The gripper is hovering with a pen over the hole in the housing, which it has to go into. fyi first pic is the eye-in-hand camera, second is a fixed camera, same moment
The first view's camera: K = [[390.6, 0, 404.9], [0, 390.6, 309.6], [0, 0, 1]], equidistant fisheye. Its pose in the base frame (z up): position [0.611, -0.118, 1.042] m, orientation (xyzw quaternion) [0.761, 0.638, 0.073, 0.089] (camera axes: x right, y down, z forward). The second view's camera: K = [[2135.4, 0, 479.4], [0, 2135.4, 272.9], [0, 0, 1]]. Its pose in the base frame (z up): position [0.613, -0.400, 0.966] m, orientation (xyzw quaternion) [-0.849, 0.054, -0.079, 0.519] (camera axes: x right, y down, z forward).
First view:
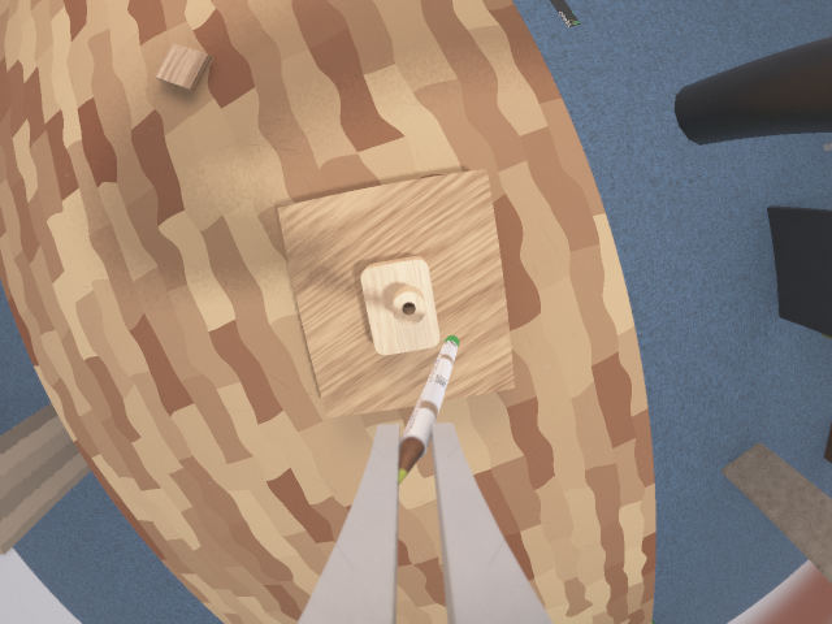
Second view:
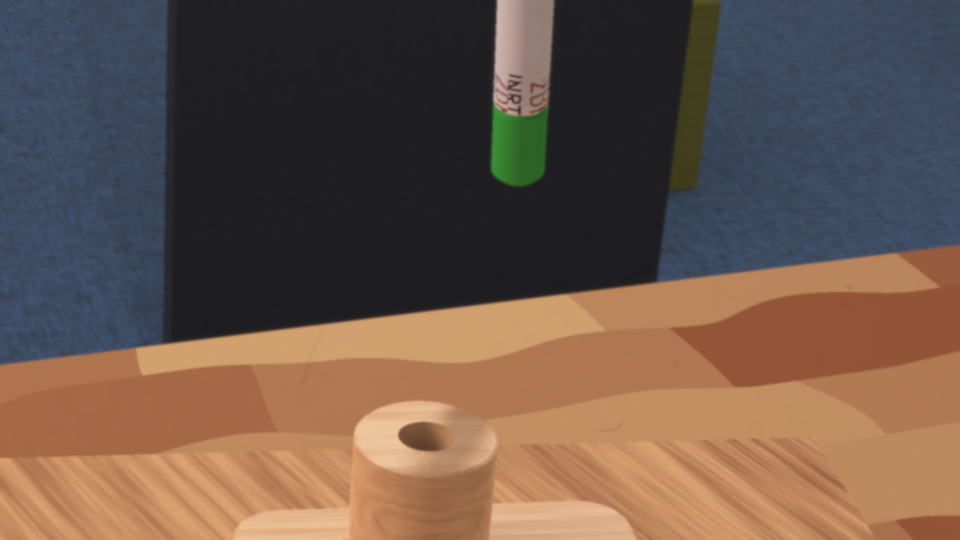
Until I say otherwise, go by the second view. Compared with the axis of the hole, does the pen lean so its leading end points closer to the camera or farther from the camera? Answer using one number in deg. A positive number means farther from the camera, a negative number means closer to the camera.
12
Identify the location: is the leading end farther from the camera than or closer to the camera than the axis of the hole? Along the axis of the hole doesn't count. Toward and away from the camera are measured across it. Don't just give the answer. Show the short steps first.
The second view: leading end at [517, 174], hole at [426, 436]
The first view: leading end at [452, 341], hole at [408, 308]
Let g be the gap along the axis, d the offset away from the second view's camera, and s the offset to the right in the second view
s ≈ 10.5 mm
In the second view it looks 41.6 mm out along the axis: 0.86 g + 0.52 d - 0.01 s = 41.6
In the first view it looks 24.0 mm across the axis (right is positive): 1.0 d - 0.07 s = 24.0
Solving: g = 33.5 mm, d = 24.7 mm
Answer: farther
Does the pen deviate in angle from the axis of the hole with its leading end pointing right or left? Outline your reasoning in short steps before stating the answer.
Leading end at [517, 174]
20 mm back along its center line: [522, 65]
If it were straight, that would be at [528, 53]
The difference has a component of 5.6 px left
At about 6.64 px/mm, that's 5.6 / 6.64 = 0.8 mm
Its tail end leans asin(0.8 / 20) = 2° that way, so its leading end points right
Answer: right
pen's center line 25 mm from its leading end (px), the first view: [447, 354]
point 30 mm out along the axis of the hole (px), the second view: [440, 260]
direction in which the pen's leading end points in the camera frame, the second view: [-0.03, 0.78, 0.62]
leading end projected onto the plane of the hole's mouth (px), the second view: [499, 363]
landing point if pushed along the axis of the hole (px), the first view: [446, 325]
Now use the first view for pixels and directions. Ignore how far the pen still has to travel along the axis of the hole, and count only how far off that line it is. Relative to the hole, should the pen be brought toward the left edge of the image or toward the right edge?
It should be brought toward the left edge.
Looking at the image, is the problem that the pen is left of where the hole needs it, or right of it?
It's right of it.
